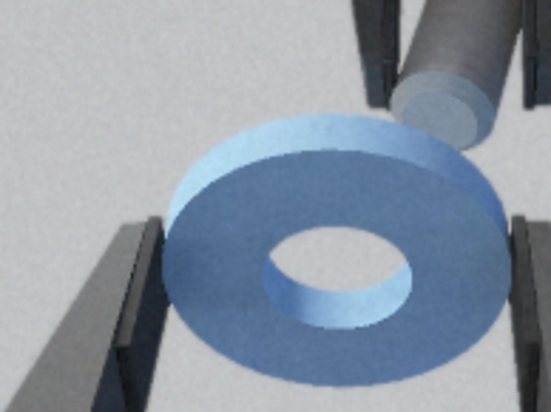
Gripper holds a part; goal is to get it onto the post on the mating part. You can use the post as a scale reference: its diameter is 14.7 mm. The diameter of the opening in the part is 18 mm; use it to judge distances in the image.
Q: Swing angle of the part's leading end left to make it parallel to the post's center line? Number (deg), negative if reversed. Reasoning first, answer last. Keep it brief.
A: Leading end at (338, 242)
10 mm back along its center line: (336, 303)
If it were straight, that would be at (317, 303)
The difference has a component of 17.8 px right
At about 8.5 px/mm, that's 17.8 / 8.5 = 2.1 mm
Its rear end leans asin(2.1 / 10) = 12° that way, so its leading end points left
Final answer: -12
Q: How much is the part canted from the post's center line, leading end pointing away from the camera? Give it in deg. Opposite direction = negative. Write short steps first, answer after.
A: If it were straight, the part would be seen about 50° from end-on
It's seen about 46° from end-on
Its rear end leans 50 - 46 = 4° closer to the camera, so its leading end points farther from the camera
Final answer: 4
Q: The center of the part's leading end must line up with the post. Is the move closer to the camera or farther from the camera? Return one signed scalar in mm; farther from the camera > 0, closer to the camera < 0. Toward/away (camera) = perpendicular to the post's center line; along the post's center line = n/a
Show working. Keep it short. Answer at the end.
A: Leading end at (338, 242), post at (439, 122)
Gap along the axis ≈ 27.0 mm
Pushed straight on, it lands at (389, 98)
Its miss has a component of 6.7 px closer to the camera
Scale that way ≈ 5.37 px/mm
Offset = 6.7 / 5.37 = 1.2 mm
Final answer: 1.2
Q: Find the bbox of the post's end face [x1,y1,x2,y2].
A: [401, 92, 477, 151]
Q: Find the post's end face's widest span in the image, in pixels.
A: 78 px
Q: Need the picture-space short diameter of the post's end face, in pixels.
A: 56 px
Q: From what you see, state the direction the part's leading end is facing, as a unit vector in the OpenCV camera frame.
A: [0.00, -0.74, 0.68]
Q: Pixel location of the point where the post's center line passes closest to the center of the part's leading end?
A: (394, 267)
